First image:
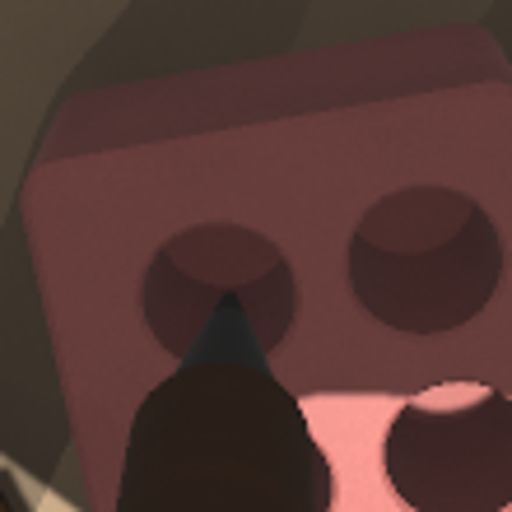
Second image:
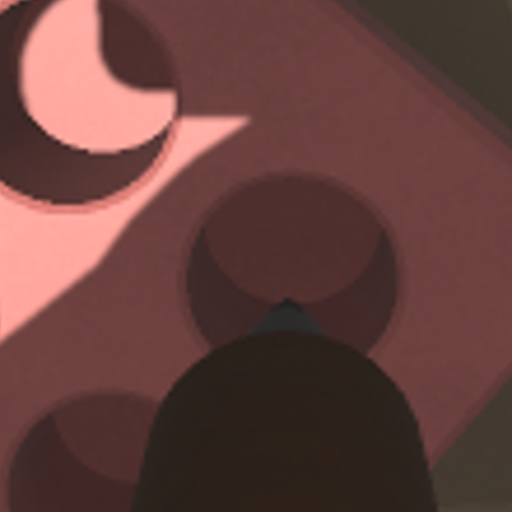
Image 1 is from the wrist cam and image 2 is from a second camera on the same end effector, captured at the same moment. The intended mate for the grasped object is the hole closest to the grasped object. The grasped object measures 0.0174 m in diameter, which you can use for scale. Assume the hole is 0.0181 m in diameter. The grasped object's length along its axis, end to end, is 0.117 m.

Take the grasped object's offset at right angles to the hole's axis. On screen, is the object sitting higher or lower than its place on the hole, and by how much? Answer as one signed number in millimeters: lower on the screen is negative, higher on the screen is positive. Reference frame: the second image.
-1.7 mm

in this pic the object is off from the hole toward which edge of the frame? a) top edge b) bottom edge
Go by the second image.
b
